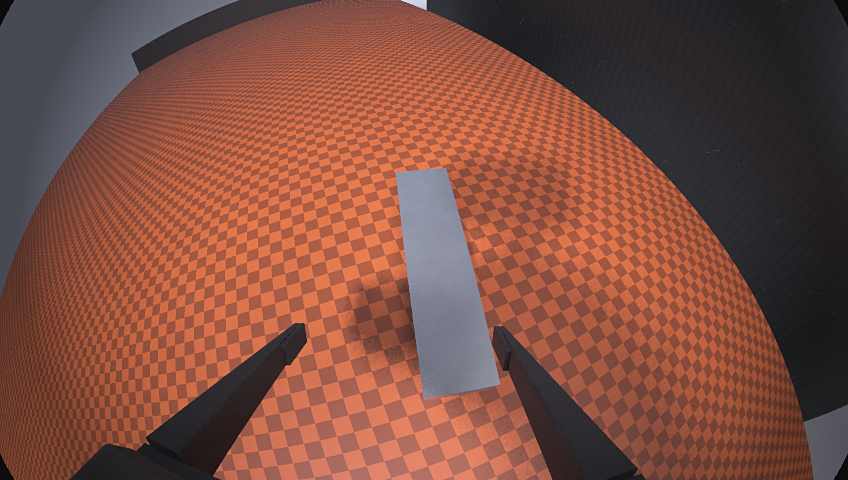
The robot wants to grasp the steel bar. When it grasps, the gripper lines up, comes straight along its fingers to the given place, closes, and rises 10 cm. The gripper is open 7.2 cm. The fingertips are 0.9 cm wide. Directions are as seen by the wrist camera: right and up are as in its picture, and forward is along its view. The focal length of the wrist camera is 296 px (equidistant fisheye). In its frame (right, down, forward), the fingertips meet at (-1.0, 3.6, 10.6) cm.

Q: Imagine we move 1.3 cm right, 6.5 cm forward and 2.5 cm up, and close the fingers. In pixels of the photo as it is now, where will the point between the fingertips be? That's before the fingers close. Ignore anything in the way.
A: (429, 258)

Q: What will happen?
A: It's held firmly, and lifts cleanly.

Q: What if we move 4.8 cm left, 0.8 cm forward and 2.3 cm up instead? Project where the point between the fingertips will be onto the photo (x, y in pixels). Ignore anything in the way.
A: (285, 270)

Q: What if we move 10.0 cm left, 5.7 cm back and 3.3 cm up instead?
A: (81, 250)

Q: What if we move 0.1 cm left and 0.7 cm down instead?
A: (395, 352)

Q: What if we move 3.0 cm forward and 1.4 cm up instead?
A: (401, 286)
